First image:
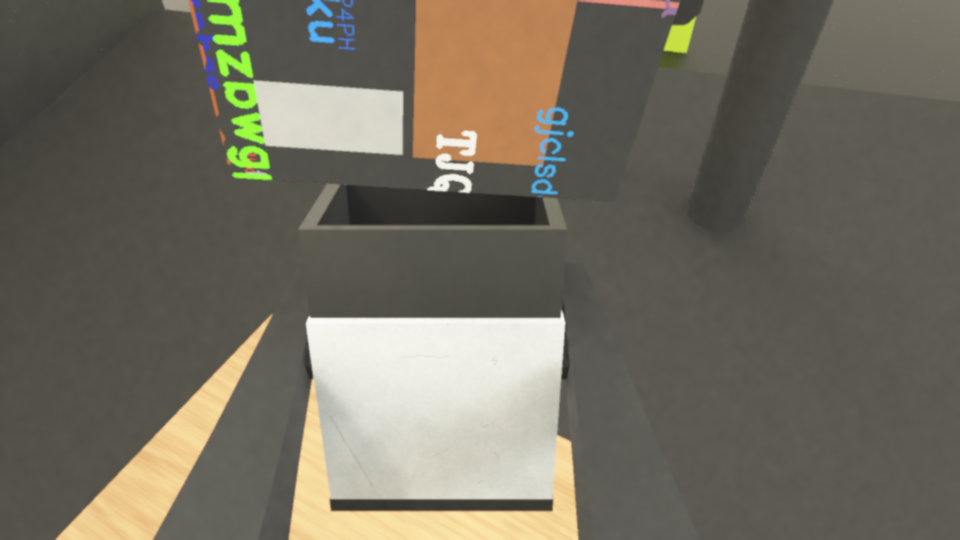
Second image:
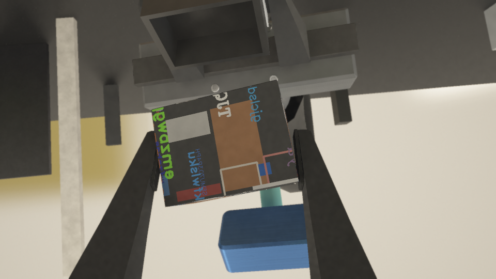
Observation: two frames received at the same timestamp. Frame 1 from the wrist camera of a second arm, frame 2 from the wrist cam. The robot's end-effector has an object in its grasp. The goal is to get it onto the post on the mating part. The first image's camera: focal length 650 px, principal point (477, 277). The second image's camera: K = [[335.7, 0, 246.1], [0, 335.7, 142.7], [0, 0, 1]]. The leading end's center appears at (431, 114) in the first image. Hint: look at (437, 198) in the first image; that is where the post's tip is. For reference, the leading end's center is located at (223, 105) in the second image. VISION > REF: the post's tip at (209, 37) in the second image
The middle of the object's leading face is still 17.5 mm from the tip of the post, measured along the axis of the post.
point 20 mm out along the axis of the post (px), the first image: (433, 71)
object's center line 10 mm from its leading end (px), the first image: (435, 41)
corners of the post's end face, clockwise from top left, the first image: (333, 173), (549, 173), (567, 229), (298, 229)
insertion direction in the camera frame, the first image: [0.00, 0.89, 0.45]
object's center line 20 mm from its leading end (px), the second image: (232, 158)
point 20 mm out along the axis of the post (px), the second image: (208, 81)
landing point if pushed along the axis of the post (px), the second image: (223, 69)
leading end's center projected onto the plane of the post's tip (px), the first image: (435, 240)
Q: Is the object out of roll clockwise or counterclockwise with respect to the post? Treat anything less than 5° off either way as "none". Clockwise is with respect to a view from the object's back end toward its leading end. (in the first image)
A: none
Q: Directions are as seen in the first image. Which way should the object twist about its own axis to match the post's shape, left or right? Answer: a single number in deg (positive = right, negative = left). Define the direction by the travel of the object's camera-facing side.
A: -1
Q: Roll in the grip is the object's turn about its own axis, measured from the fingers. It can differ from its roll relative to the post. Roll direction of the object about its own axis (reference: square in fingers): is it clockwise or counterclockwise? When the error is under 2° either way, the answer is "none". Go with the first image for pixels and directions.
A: counterclockwise
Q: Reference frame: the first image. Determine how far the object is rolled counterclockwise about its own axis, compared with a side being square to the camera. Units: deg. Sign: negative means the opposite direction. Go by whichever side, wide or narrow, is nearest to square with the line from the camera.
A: -1
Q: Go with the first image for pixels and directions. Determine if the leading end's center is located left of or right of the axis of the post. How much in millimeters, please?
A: 0 mm
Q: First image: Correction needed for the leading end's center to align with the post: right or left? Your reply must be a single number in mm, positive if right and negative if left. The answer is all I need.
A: 0
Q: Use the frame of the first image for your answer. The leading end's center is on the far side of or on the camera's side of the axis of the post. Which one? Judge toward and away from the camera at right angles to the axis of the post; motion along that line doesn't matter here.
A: camera's side
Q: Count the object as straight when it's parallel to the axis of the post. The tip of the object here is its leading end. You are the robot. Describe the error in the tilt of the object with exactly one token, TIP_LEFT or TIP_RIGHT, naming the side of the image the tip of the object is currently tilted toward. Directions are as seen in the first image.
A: TIP_LEFT
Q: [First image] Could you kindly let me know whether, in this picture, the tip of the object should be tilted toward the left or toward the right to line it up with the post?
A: The tip should be tilted toward the right.
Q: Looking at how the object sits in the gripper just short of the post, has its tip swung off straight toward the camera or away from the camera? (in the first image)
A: Its tip has swung 21° away from the camera.
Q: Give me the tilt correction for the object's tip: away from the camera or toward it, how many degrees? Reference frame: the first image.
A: Toward the camera, 21°
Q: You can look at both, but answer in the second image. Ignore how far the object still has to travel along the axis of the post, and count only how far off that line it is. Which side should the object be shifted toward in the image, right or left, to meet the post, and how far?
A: Left, 5 mm
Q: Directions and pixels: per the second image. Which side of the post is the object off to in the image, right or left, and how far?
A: Right, 5 mm
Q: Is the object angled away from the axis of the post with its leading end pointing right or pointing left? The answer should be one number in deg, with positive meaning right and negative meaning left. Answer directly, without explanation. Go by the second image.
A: -11
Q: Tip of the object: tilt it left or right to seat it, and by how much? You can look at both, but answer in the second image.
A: Right by 11°
